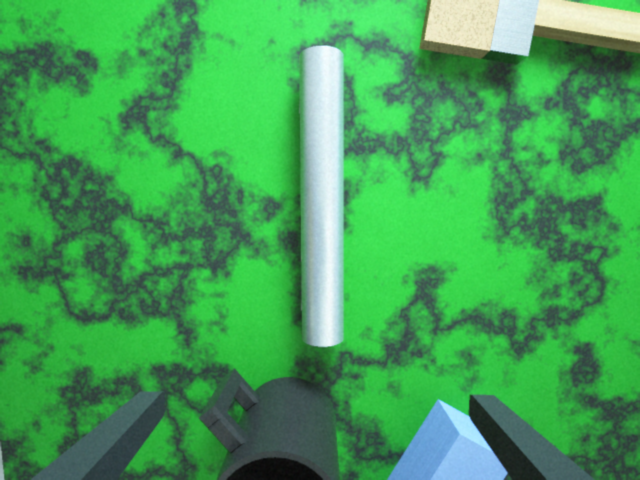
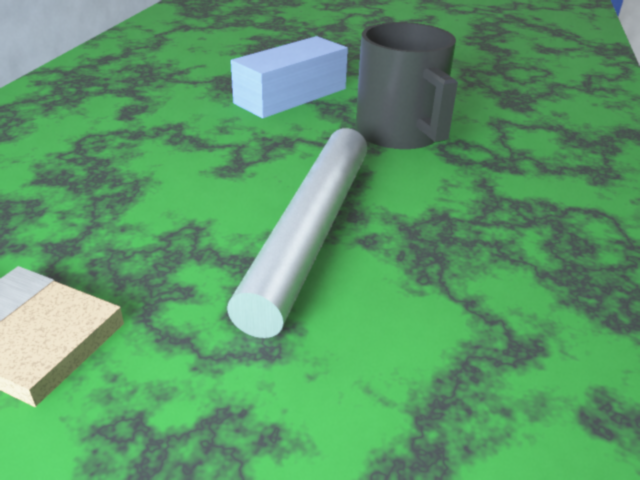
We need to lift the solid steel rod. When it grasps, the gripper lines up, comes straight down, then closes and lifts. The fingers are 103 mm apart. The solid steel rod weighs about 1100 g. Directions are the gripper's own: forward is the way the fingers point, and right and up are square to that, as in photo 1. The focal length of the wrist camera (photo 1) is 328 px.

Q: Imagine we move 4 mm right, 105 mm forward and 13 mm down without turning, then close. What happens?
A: The fingers miss it, and close on air.

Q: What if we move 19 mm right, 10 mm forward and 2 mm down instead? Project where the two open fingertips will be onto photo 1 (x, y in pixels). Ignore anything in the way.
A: (230, 390) and (507, 393)

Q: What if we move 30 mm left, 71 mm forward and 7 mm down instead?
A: (171, 340) and (357, 342)

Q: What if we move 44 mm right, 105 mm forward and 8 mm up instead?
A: (306, 298) and (463, 300)

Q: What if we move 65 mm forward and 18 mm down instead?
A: (222, 364) and (412, 366)
